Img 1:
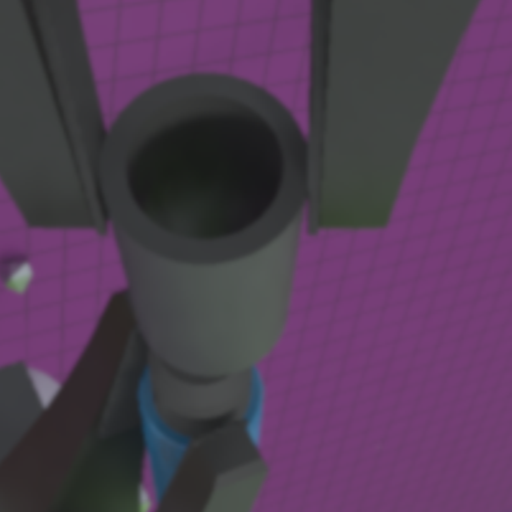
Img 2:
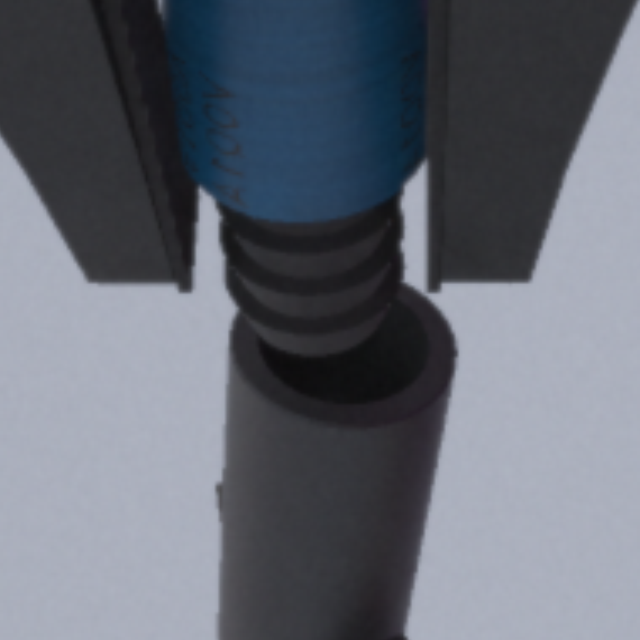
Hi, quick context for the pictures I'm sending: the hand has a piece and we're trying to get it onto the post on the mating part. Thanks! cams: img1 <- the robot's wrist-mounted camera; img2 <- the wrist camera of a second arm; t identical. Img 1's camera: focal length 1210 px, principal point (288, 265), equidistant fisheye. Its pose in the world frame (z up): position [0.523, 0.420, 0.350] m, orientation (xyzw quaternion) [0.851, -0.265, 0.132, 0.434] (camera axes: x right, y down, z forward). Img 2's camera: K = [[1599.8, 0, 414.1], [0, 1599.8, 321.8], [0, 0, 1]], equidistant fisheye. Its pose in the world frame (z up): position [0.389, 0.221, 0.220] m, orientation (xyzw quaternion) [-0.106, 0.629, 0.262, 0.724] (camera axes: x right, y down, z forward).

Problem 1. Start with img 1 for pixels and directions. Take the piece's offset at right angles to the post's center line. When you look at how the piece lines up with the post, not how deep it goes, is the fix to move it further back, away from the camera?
No
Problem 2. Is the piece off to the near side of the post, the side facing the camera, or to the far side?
far
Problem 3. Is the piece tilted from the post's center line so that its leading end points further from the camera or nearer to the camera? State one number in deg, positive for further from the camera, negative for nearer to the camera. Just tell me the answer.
+8
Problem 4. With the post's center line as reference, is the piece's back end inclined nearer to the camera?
Yes
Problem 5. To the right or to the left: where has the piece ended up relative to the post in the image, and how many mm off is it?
To the right, 1.7 mm
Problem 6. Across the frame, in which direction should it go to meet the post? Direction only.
left
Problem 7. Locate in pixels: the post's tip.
(200, 346)
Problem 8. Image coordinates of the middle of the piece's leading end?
(212, 302)
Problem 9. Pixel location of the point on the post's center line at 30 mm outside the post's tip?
(198, 248)
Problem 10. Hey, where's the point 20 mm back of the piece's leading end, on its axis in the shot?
(209, 253)
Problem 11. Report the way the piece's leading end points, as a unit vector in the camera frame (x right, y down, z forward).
[-0.04, 0.32, 0.95]
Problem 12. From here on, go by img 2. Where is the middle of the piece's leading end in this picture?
(343, 340)
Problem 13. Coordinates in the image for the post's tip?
(316, 302)
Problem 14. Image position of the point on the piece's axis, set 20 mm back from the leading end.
(327, 482)
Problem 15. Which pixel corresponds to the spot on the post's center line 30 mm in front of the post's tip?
(330, 504)
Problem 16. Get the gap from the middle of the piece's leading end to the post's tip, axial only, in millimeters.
8.3
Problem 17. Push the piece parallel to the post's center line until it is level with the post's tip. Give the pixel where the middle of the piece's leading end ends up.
(340, 278)
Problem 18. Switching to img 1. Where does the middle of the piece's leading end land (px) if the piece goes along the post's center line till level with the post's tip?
(212, 326)
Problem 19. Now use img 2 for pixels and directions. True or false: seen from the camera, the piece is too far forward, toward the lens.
False
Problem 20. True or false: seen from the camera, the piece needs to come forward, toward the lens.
True
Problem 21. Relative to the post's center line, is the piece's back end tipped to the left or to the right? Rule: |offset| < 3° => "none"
Left
